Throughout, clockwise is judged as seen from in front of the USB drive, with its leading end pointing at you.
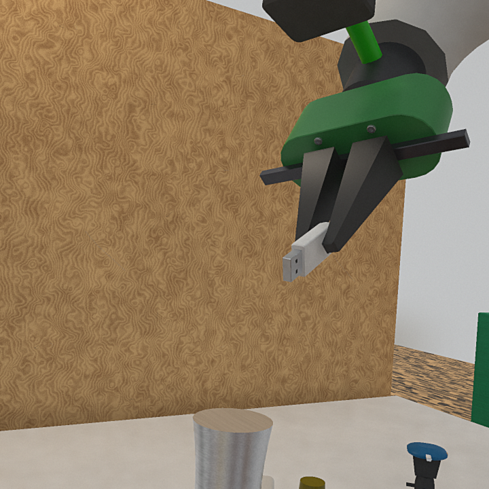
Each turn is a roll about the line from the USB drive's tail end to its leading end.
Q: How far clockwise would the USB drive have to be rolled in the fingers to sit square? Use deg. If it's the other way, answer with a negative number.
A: -15.3
